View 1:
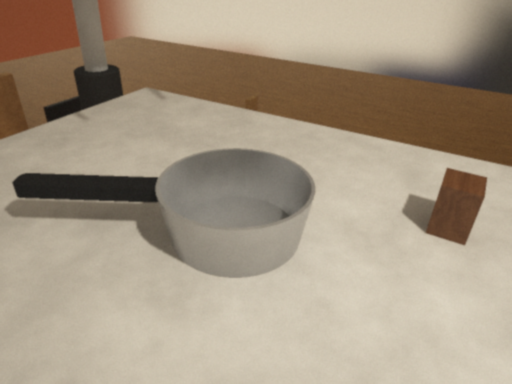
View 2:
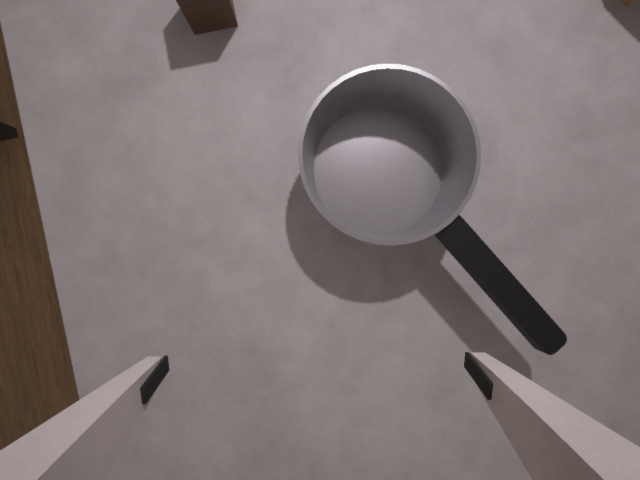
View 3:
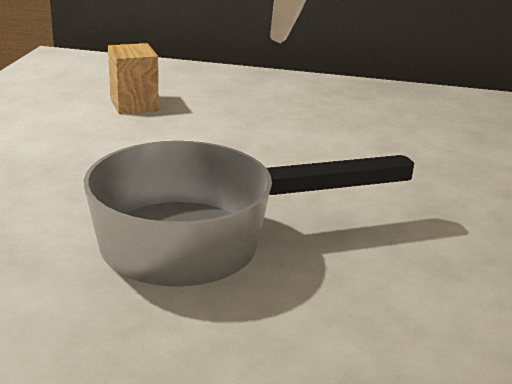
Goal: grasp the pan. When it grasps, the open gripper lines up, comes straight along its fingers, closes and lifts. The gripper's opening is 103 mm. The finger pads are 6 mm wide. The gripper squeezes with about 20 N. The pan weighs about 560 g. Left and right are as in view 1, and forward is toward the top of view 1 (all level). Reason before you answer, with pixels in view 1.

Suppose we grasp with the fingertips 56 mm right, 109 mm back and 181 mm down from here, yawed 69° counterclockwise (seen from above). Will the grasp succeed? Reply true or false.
Open fingertips: [222, 178] and [269, 231]
Their height above the table: 29 mm
Way in: a finger hits the pan at [218, 162].
Answer: false
